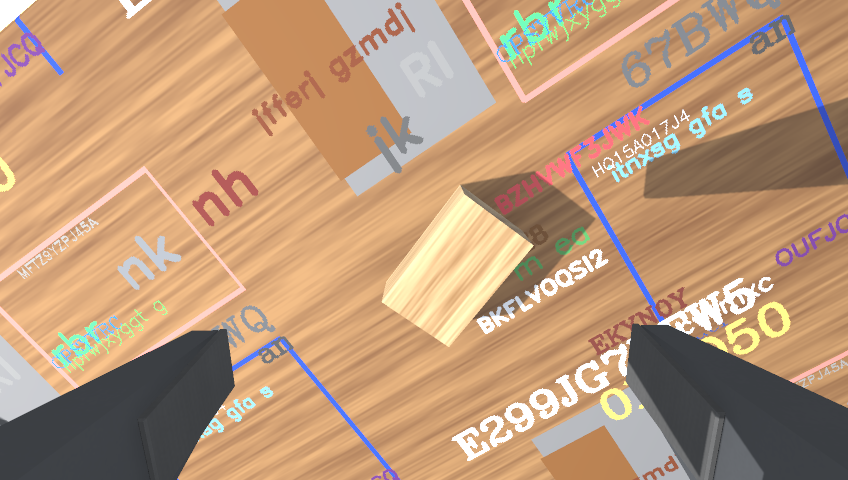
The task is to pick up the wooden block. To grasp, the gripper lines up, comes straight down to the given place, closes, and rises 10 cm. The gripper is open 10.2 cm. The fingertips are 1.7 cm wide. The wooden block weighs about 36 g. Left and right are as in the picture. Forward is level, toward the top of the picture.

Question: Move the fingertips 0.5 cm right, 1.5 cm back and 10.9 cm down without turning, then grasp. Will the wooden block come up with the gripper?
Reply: Yes
